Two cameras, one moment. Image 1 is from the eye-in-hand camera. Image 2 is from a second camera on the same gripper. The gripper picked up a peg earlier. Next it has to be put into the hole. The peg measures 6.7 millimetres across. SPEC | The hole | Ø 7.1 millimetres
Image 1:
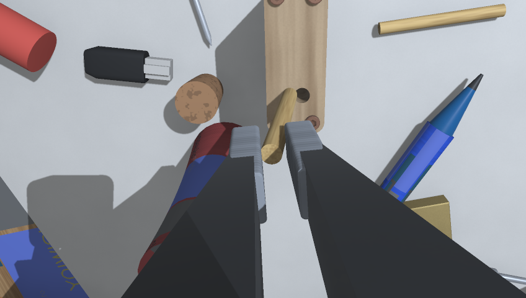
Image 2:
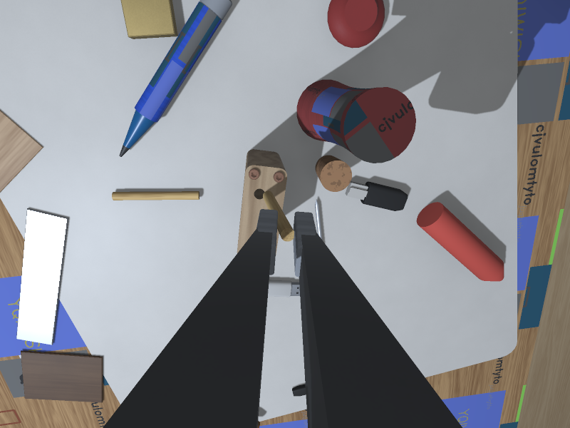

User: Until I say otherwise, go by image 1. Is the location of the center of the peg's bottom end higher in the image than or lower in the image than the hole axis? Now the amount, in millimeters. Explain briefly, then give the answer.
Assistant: Leading end at [289, 95], hole at [302, 95]
Gap along the axis ≈ 0.5 mm
Pushed straight in, it lands at [289, 94]
Its miss has a component of 0.7 px up in the image
Scale that way ≈ 2.17 px/mm
Offset = 0.7 / 2.17 = 0.3 mm
=> Higher, 0.3 mm

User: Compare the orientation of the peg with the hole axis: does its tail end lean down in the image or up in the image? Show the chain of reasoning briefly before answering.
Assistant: Leading end at [289, 95]
50 mm back along its center line: [277, 135]
If it were straight, that would be at [291, 131]
The difference has a component of 4.4 px down in the image
At about 2.83 px/mm, that's 4.4 / 2.83 = 1.6 mm
Its tail end leans asin(1.6 / 50) = 2° that way, so its leading end points up in the image
=> Down

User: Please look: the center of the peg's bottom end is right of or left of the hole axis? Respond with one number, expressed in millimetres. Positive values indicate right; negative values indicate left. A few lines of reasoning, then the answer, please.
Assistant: Leading end at [289, 95], hole at [302, 95]
Gap along the axis ≈ 0.5 mm
Pushed straight in, it lands at [289, 94]
Its miss has a component of 12.2 px left
Scale that way ≈ 2.22 px/mm
Offset = 12.2 / 2.22 = 5.5 mm
=> -5.5

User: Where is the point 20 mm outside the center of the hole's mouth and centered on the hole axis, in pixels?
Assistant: [303, 107]

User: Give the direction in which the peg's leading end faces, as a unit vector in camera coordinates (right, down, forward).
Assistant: [0.15, -0.39, 0.91]

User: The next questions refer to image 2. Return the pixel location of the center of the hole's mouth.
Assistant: [259, 194]

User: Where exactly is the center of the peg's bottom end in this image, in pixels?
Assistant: [268, 195]

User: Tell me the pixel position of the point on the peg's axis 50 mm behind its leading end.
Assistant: [281, 223]

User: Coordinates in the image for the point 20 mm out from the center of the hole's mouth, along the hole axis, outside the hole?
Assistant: [260, 203]

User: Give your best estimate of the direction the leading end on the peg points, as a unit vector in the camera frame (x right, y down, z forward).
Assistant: [-0.19, -0.32, 0.93]

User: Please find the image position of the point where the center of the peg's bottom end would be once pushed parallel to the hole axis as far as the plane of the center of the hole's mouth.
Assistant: [267, 195]
